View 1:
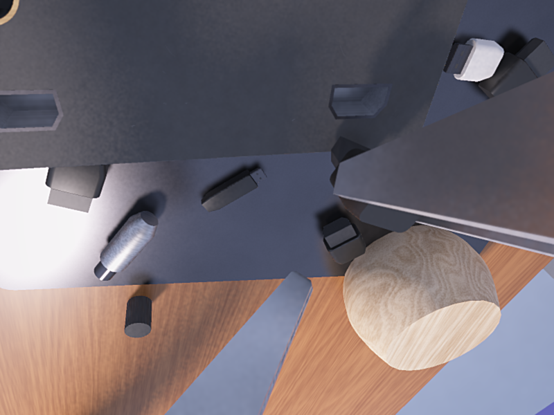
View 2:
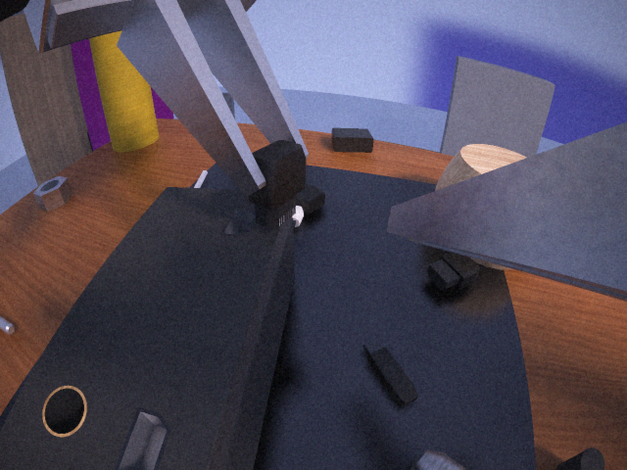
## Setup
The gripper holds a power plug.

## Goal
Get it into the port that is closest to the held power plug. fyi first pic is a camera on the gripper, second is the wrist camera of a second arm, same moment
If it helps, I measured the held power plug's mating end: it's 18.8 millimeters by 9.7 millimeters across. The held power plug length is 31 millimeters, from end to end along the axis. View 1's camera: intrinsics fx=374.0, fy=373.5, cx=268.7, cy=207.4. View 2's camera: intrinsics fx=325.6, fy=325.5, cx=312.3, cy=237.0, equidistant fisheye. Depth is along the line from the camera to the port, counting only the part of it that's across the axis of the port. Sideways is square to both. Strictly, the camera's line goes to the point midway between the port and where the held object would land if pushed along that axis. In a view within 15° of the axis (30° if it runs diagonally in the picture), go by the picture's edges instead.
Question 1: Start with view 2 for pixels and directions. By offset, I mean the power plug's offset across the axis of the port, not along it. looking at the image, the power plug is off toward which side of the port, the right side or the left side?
the right side
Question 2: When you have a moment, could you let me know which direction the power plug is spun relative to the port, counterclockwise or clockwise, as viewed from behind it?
Clockwise
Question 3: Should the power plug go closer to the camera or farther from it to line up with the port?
Farther
